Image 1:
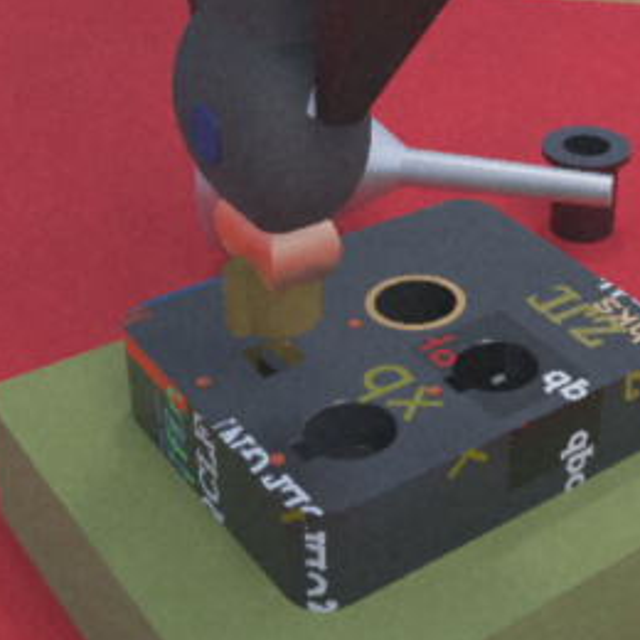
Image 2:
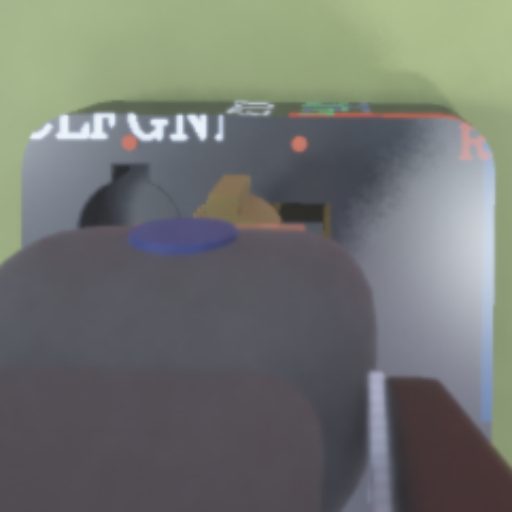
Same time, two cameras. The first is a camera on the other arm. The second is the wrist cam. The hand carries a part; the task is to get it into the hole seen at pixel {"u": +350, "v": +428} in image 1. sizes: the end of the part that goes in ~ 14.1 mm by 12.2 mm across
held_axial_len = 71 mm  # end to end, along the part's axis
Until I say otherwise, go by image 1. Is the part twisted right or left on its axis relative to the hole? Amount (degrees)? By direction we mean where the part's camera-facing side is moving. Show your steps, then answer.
Across its leading end, its midline runs from x=239, y=331 to x=320, y=302
Matched to the hole, that would run from x=239, y=332 to x=320, y=302
So it's rolled about 0°
=> 0 degrees
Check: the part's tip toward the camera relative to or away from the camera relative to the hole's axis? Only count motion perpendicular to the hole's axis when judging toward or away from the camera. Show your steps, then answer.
Image 1: leading end at x=281, y=317, hole at x=350, y=428
Image 2: leading end at x=236, y=241, hole at x=129, y=231
Let g be the gap along the axis, d the offset away from image 1's camera, and s the offset to the right in image 1
s ≈ -9.4 mm
In image 1 it looks 17.1 mm out along the axis: 0.79 g + 0.62 d + 0.02 s = 17.1
In image 2 it looks 9.9 mm across the axis (right is positive): 0.96 d + 0.27 s = 9.9
Solving: g = 11.7 mm, d = 13.0 mm
=> Away
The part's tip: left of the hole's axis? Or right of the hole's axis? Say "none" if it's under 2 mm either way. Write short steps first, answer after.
Leading end at x=281, y=317, hole at x=350, y=428
Gap along the axis ≈ 11.8 mm
Pushed straight in, it lands at x=284, y=381
Its miss has a component of 64.3 px left
Scale that way ≈ 6.86 px/mm
Offset = 64.3 / 6.86 = 9.4 mm
=> Left
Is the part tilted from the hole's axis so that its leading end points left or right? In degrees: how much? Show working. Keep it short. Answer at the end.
Leading end at x=281, y=317
30 mm back along its center line: x=272, y=137
If it were straight, that would be at x=272, y=137
The difference has a component of 0.0 px right
At about 7.38 px/mm, that's 0.0 / 7.38 = 0.0 mm
Its tail end leans asin(0.0 / 30) = 0° that way
=> 0 degrees
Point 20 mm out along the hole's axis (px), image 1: x=347, y=314
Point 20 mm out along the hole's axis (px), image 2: x=81, y=279
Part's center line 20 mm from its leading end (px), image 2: x=208, y=300
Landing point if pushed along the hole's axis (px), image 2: x=247, y=217
